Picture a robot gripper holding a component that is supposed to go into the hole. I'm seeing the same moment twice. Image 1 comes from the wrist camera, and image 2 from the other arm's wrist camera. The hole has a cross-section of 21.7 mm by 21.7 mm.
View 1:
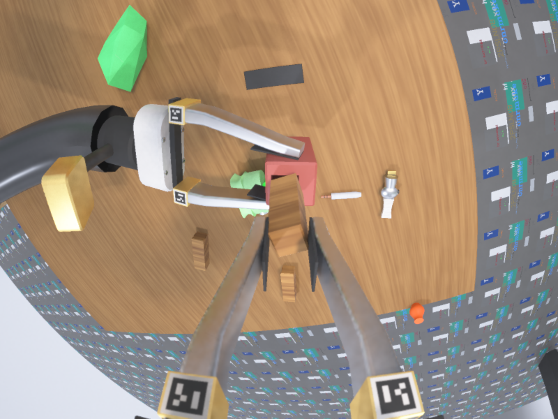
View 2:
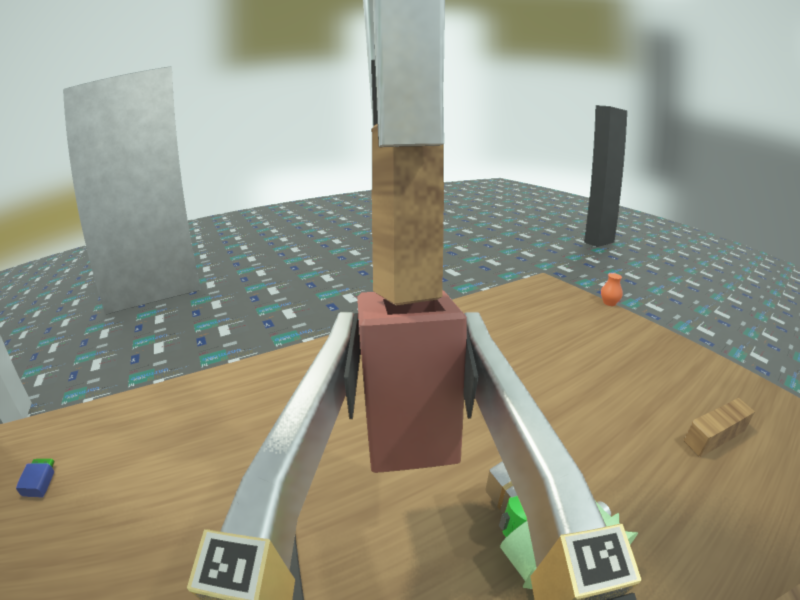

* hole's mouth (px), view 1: (284, 187)
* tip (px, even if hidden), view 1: (287, 186)
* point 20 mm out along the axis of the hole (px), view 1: (284, 200)
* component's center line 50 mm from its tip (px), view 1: (288, 225)
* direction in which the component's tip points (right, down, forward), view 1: [0.01, -0.55, 0.83]
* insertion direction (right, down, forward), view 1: [0.02, -0.53, 0.85]
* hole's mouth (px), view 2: (412, 304)
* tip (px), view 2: (406, 296)
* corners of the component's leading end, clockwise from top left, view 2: (377, 294), (416, 289), (437, 299), (395, 305)
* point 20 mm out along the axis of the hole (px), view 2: (411, 253)
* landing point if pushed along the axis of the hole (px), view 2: (407, 303)
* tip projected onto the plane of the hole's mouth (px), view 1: (287, 185)

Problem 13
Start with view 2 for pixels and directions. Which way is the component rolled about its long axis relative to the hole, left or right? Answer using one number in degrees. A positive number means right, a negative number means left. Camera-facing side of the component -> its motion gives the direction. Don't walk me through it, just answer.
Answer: 19

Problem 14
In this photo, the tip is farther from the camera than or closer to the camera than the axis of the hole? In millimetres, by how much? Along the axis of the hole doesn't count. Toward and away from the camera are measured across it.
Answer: farther, 1.5 mm

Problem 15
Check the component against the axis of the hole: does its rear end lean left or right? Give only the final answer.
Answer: right

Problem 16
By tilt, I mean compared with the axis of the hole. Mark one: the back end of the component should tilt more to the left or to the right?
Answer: left

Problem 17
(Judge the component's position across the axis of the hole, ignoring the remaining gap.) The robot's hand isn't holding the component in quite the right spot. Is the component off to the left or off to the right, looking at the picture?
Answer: It's off to the left.

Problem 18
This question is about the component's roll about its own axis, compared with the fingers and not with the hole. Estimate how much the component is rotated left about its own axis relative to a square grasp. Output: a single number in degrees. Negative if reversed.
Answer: -19

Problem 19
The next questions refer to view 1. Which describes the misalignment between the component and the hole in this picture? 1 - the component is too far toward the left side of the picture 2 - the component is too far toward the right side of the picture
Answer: 2

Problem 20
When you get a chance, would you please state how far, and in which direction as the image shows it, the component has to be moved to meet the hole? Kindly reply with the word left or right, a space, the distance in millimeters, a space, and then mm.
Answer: left 1.9 mm
